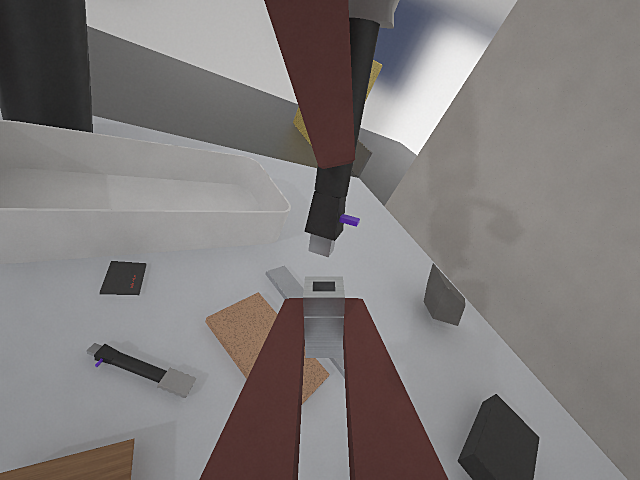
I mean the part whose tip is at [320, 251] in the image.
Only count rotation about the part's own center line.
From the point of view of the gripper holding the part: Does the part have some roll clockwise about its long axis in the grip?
yes

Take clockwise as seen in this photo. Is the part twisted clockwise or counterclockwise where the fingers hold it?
clockwise

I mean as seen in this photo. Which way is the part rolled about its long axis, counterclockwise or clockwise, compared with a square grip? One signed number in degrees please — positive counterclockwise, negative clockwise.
-21

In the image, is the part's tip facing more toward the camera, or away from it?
away
